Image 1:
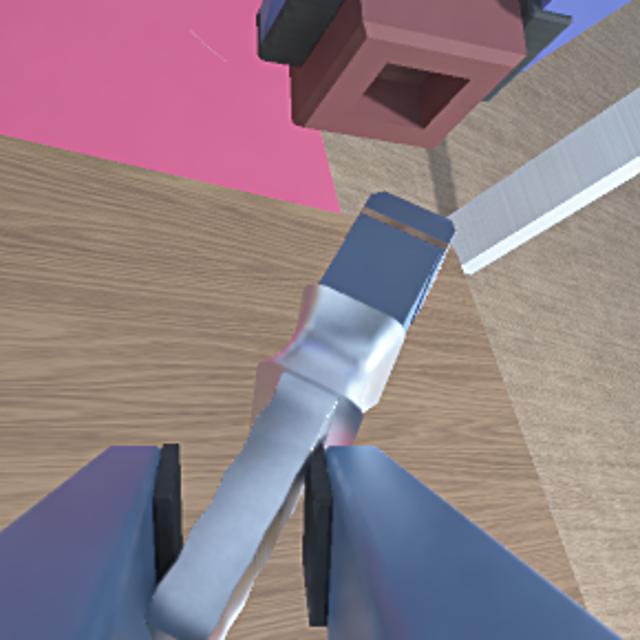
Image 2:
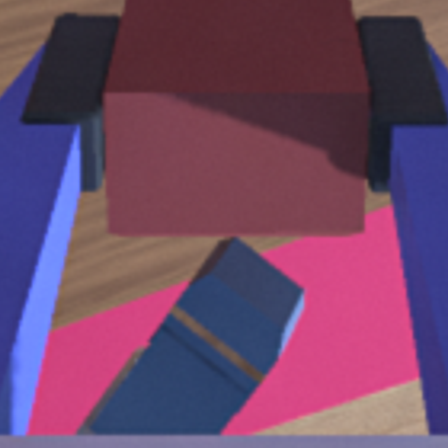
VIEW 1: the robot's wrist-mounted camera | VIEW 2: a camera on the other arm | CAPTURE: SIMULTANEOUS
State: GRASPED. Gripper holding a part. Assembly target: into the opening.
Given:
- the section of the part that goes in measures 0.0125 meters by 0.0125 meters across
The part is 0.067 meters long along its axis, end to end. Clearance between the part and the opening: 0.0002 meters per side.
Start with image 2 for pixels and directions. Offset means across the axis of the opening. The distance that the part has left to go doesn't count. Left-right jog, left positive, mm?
2.3 mm

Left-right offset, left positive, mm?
-2.3 mm

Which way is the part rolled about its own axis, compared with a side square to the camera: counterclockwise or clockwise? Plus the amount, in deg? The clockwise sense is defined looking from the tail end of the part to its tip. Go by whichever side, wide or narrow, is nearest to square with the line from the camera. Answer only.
clockwise, 3 deg

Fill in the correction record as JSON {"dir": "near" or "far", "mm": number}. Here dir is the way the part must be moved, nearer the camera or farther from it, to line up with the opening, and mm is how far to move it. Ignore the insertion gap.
{"dir": "near", "mm": 5.9}

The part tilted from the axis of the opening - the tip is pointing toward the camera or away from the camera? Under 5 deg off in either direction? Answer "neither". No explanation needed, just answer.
neither

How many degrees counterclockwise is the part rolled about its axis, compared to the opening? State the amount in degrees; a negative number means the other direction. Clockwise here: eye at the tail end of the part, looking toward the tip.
19

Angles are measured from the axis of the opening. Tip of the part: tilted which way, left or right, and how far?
32° to the right
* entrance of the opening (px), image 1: (406, 98)
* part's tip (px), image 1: (410, 227)
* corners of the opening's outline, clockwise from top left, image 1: (387, 62), (471, 79), (423, 129), (345, 115)
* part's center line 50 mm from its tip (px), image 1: (246, 522)
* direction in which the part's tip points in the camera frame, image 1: [0.47, -0.77, 0.42]
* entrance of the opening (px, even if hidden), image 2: (239, 177)
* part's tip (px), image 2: (259, 281)
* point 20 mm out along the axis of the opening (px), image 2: (238, 338)
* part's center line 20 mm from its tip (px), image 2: (166, 408)
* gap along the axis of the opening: 17.0 mm
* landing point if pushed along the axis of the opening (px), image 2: (261, 147)
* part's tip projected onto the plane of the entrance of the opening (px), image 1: (400, 123)
